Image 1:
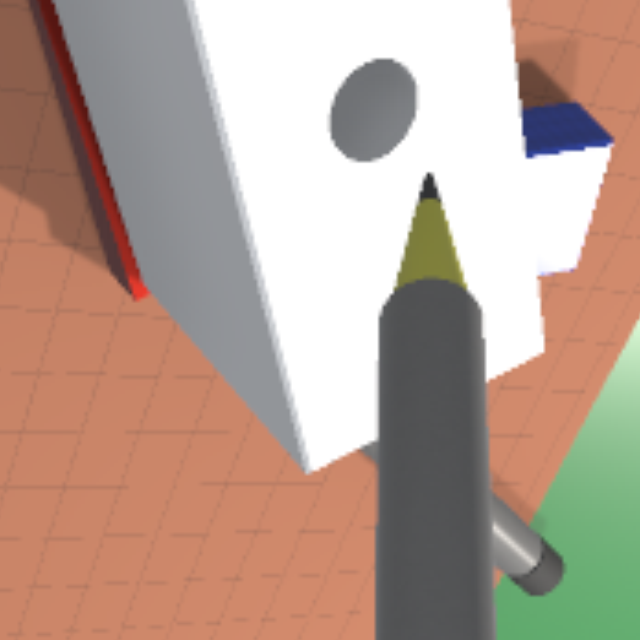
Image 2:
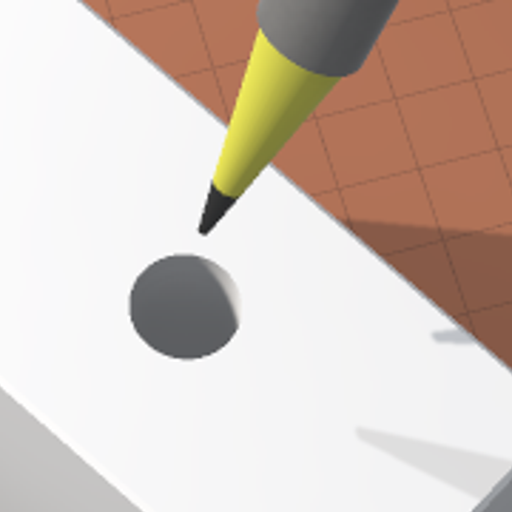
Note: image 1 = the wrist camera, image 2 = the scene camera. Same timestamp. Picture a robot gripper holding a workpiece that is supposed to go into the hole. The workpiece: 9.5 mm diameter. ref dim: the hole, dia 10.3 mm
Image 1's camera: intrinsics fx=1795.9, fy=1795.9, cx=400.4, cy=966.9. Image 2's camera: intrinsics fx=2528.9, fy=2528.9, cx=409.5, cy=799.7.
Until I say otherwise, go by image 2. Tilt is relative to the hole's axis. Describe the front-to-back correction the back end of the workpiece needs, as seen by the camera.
Leaning toward the camera
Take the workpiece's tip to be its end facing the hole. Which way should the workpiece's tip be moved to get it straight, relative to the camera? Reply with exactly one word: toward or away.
away
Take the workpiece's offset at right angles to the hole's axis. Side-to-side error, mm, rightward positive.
1.1 mm
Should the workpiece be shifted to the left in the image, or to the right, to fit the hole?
It should be shifted to the left.
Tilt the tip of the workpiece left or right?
Right
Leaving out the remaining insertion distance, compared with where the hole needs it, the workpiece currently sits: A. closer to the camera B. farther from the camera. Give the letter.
B
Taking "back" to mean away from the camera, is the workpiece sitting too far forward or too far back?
too far back
